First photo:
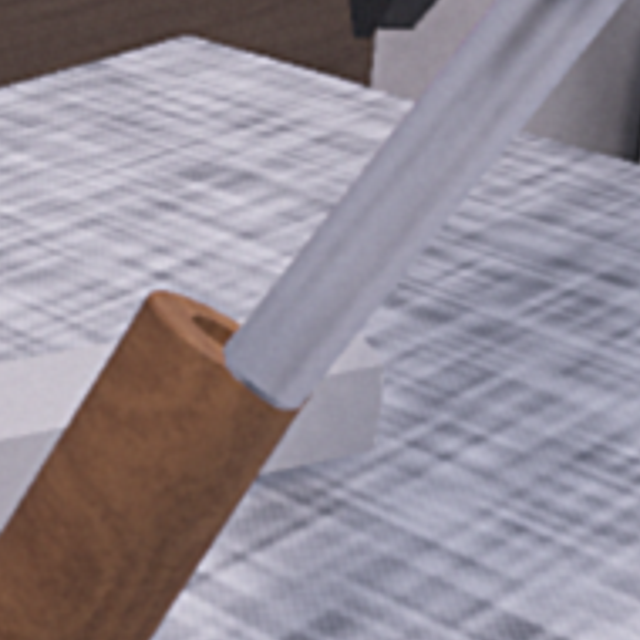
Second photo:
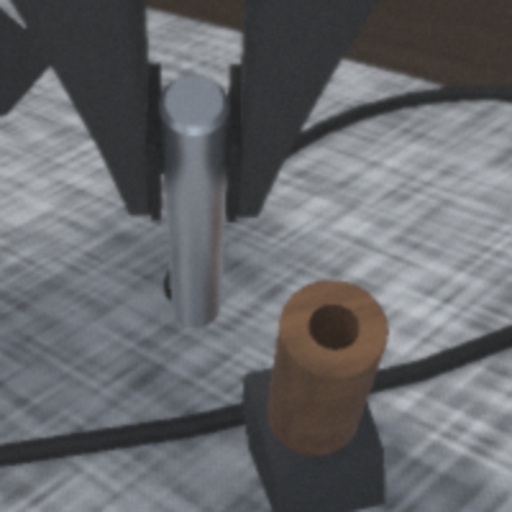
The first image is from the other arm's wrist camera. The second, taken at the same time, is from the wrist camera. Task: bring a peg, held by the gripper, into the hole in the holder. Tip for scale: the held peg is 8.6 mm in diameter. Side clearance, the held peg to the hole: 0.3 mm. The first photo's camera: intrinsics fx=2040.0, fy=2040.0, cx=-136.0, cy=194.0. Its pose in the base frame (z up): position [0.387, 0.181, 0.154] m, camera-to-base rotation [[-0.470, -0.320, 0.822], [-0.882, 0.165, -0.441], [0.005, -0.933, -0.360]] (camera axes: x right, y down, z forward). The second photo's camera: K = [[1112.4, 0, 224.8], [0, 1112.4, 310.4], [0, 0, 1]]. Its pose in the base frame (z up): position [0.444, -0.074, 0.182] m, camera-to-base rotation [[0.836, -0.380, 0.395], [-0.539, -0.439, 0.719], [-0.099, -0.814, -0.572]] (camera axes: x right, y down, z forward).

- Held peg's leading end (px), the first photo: [256, 384]
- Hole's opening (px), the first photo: [230, 340]
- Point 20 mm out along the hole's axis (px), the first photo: [334, 176]
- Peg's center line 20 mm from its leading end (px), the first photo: [392, 211]
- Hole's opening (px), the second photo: [334, 326]
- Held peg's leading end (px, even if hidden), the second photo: [196, 306]
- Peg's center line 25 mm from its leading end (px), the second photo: [195, 246]
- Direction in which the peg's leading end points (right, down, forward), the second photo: [-0.02, 0.37, 0.93]
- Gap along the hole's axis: 3 mm
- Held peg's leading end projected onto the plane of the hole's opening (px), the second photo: [196, 314]
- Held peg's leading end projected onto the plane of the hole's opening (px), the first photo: [237, 412]
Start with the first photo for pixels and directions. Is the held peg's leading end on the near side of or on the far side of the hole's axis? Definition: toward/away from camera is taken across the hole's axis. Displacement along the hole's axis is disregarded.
Near side
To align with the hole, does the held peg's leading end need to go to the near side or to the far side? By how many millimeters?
24 mm to the far side
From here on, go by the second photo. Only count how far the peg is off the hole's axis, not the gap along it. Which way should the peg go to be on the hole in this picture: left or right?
right
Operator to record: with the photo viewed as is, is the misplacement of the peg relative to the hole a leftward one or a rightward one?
Leftward
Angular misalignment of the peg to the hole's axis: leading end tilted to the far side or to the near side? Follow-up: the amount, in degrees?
5° to the far side
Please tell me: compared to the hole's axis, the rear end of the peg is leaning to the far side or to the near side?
Near side
